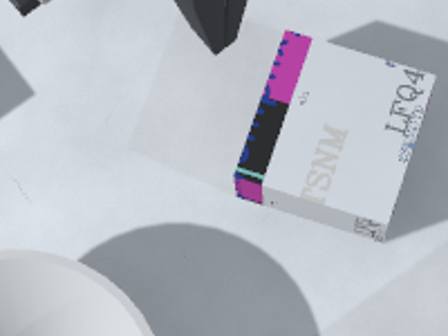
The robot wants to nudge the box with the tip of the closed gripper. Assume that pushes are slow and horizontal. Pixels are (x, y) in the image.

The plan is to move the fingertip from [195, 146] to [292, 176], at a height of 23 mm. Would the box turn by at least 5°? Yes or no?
Yes
